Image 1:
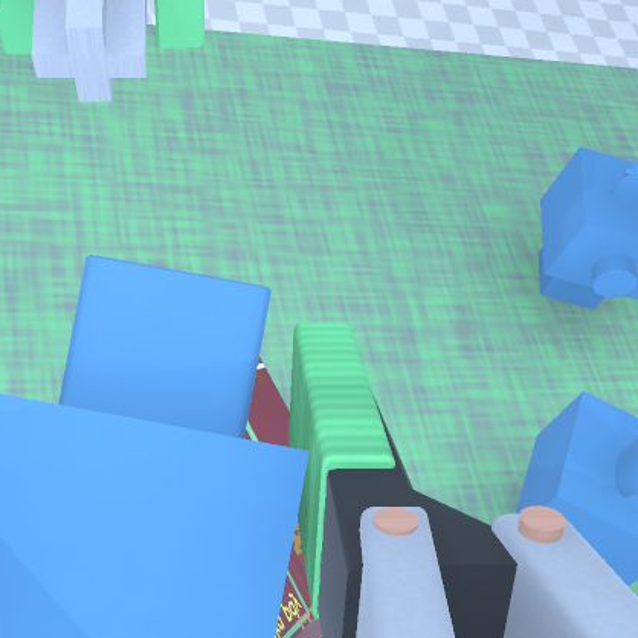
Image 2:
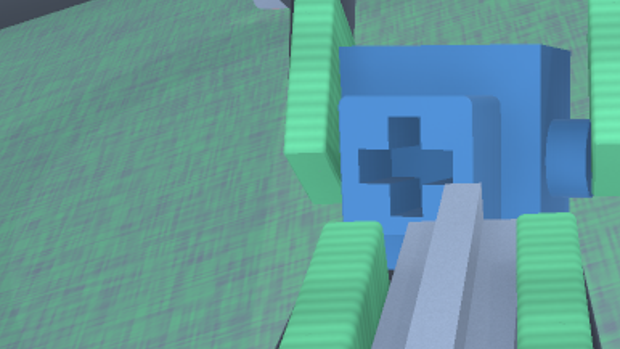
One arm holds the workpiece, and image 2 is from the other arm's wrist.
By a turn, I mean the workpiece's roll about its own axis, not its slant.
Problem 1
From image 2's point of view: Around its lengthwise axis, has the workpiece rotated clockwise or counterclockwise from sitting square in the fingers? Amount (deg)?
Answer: 2° clockwise
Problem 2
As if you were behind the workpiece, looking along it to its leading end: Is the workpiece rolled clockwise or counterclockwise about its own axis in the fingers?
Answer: Counterclockwise
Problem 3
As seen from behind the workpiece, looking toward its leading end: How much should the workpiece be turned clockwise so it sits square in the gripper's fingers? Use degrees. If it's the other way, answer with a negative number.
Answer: +2
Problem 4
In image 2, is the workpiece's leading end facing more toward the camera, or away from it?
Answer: Toward
